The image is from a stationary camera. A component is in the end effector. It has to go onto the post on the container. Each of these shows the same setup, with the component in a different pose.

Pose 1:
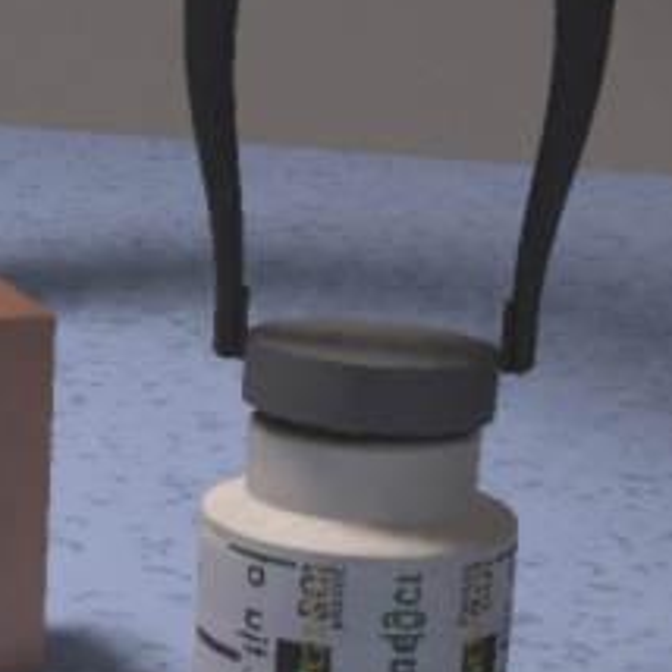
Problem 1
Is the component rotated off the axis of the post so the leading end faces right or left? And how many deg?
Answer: left, 1.8°

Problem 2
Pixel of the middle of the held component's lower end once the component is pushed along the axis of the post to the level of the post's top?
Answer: [366, 418]

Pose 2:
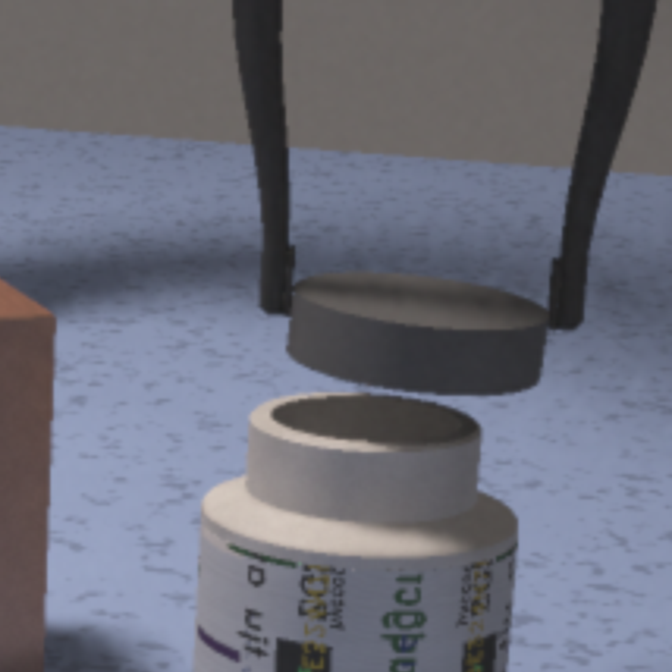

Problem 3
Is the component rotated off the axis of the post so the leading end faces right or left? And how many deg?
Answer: left, 3.5°

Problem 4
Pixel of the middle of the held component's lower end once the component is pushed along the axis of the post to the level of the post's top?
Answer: [408, 418]

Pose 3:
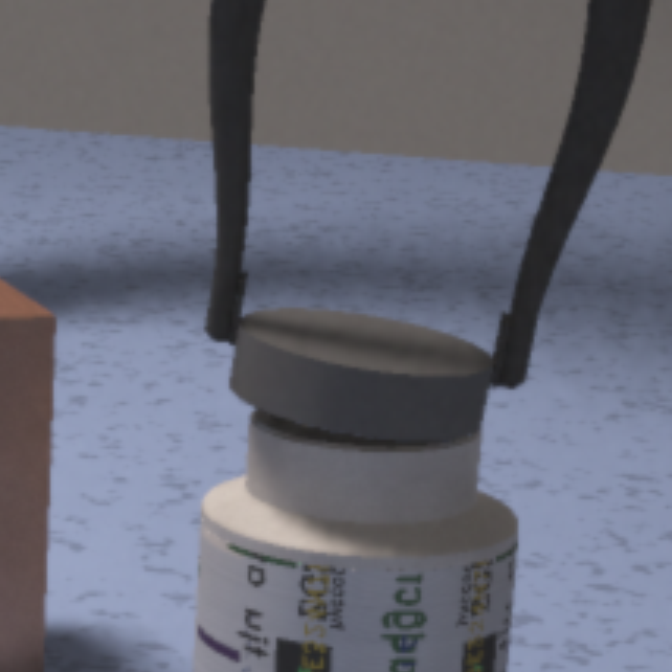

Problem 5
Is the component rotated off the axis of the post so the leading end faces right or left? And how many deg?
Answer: left, 6.2°

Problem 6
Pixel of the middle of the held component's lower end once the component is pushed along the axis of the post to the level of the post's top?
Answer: [353, 424]

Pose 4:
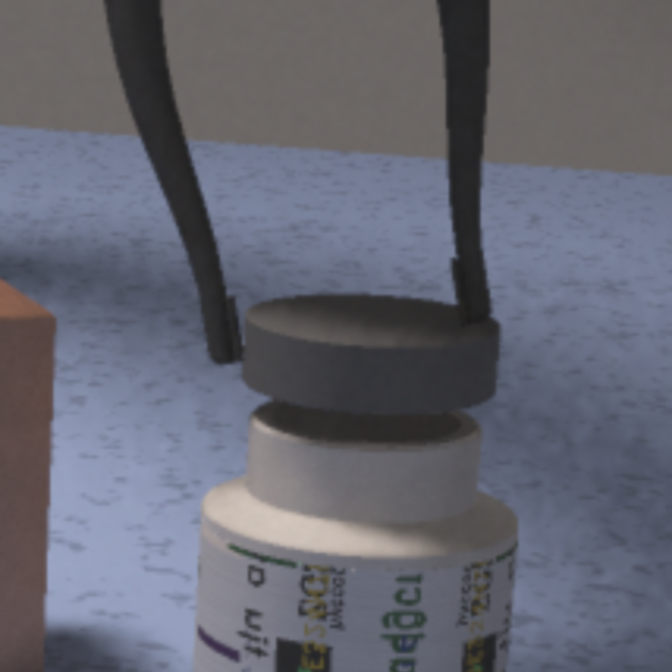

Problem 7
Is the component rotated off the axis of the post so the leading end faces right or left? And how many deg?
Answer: 0.0°

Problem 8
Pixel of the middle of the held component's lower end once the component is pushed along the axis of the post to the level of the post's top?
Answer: [365, 418]

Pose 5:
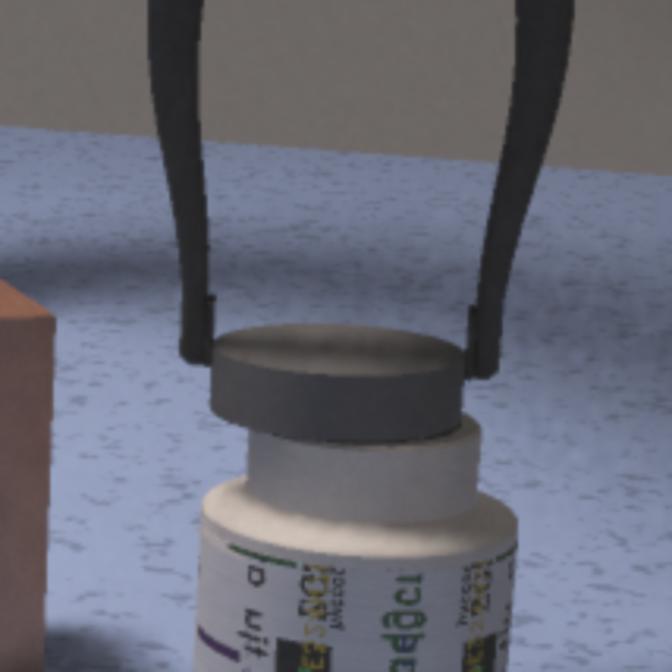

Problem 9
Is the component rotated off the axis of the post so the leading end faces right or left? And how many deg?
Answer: right, 0.4°

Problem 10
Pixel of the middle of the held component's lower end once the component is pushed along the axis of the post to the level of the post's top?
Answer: [334, 414]

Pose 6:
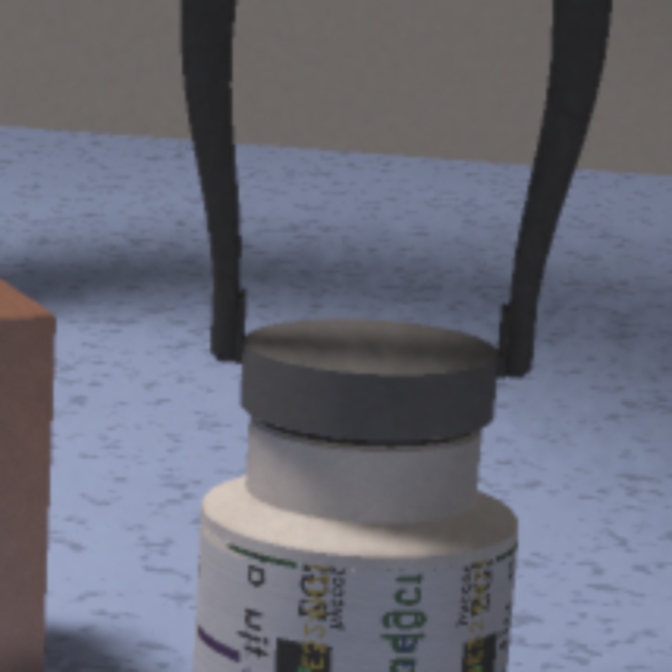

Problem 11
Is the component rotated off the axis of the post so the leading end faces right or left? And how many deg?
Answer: 0.0°

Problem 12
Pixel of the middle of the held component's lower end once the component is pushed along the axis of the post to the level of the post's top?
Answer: [365, 418]

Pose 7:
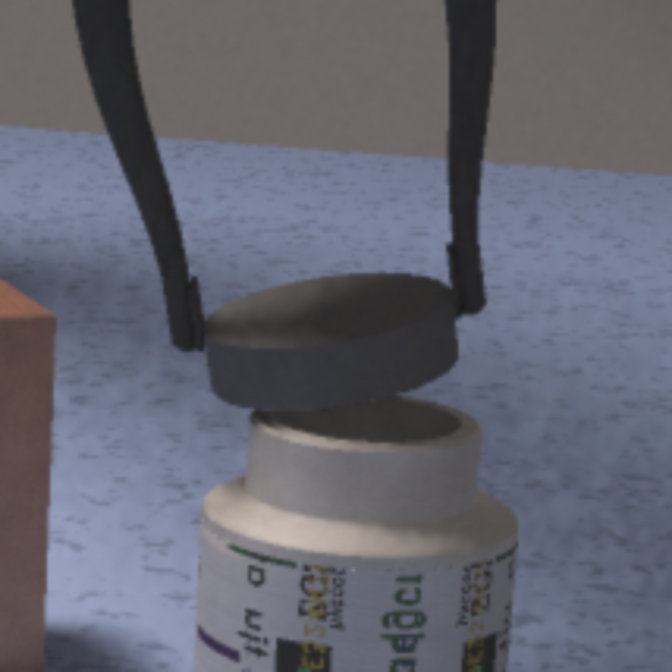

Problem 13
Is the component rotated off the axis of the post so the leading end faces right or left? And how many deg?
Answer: right, 10.8°

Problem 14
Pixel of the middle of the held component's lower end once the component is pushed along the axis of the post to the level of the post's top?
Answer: [332, 405]

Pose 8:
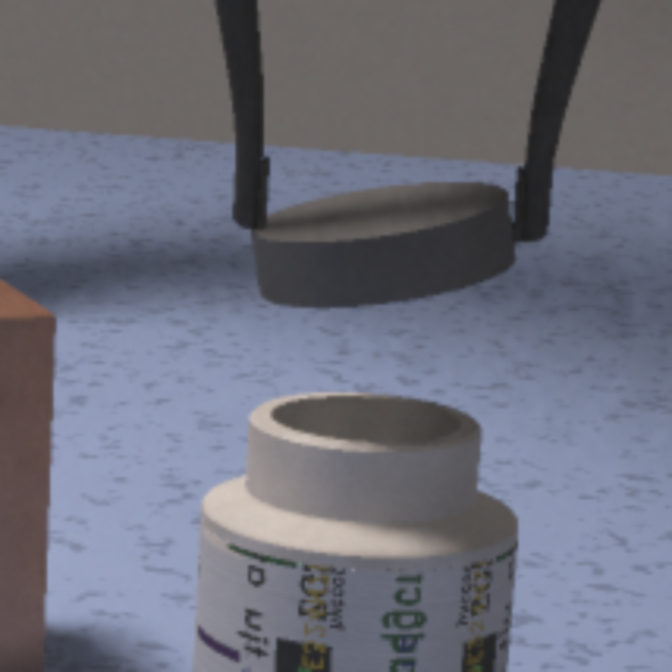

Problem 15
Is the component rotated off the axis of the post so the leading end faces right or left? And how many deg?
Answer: right, 10.7°

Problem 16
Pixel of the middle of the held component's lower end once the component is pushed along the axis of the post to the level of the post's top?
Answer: [376, 419]
